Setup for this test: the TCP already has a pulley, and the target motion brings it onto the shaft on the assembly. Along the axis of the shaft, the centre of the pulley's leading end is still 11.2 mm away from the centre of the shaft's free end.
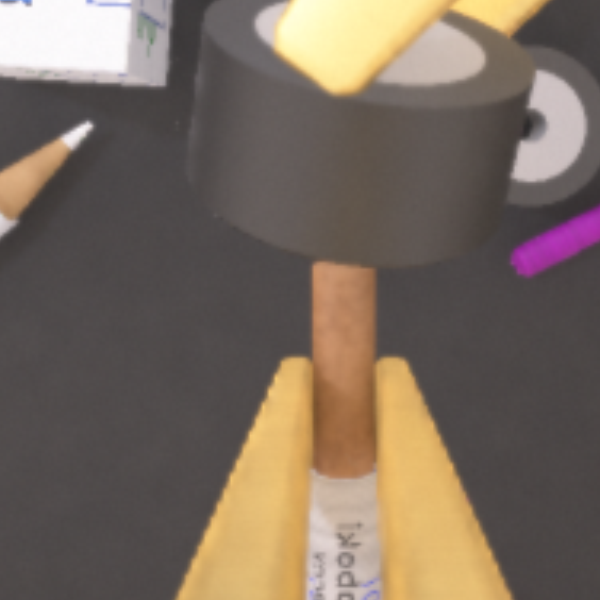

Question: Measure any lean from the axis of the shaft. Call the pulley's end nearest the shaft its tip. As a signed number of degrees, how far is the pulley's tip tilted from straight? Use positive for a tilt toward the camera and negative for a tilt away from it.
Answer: -19°
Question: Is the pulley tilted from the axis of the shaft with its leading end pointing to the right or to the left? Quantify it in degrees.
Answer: Left, 9 degrees
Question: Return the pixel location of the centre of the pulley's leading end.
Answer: [344, 186]
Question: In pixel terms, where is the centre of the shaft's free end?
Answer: [344, 265]
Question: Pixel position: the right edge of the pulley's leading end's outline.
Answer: [499, 208]
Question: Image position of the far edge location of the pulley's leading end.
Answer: [351, 123]
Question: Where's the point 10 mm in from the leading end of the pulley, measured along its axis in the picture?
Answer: [357, 115]
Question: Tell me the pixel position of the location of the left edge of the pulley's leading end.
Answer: [187, 163]
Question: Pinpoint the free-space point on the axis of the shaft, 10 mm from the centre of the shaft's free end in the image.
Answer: [344, 190]
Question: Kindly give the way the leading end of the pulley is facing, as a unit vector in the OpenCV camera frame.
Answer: [-0.16, 0.92, 0.36]
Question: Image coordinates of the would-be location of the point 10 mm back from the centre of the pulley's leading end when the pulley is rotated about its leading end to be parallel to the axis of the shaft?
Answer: [344, 108]
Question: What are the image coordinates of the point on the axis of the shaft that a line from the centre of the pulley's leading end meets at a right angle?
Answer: [344, 181]
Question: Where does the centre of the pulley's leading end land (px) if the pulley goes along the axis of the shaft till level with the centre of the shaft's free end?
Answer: [344, 272]
